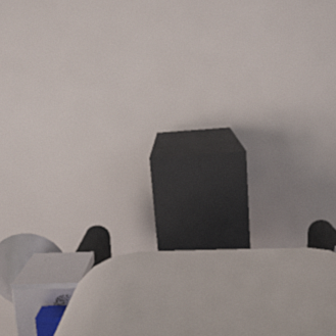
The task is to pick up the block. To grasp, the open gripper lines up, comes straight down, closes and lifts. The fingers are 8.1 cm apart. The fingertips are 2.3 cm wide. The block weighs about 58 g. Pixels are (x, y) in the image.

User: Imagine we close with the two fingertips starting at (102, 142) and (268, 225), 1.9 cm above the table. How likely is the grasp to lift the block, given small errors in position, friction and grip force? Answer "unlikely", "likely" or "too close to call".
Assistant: likely
